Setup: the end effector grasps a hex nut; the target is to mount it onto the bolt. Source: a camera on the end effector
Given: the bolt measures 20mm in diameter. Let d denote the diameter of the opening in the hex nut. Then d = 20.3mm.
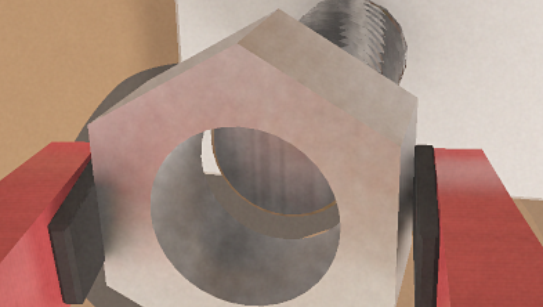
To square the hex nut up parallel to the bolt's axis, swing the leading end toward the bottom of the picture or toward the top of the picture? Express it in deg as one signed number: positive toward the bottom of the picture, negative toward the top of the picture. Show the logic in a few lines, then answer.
Leading end at [282, 163]
10 mm back along its center line: [261, 194]
If it were straight, that would be at [261, 194]
The difference has a component of 0.0 px toward the top of the picture
At about 8.36 px/mm, that's 0.0 / 8.36 = 0.0 mm
Its rear end leans asin(0.0 / 10) = 0° that way
Final answer: 0

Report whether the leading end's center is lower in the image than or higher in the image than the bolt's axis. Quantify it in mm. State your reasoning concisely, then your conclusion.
Leading end at [282, 163], bolt at [285, 147]
Gap along the axis ≈ 2.6 mm
Pushed straight on, it lands at [287, 155]
Its miss has a component of 8.3 px toward the bottom of the picture
Scale that way ≈ 7.69 px/mm
Offset = 8.3 / 7.69 = 1.1 mm
Final answer: Lower, 1.1 mm

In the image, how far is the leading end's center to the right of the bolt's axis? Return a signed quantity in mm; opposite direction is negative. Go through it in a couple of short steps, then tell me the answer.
Leading end at [282, 163], bolt at [285, 147]
Gap along the axis ≈ 2.6 mm
Pushed straight on, it lands at [287, 155]
Its miss has a component of 2.1 px right
Scale that way ≈ 7.95 px/mm
Offset = 2.1 / 7.95 = 0.3 mm
Final answer: +0.3
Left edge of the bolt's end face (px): [214, 143]
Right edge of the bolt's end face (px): [358, 150]
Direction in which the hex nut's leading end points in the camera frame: [0.15, -0.42, 0.90]
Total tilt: 0°
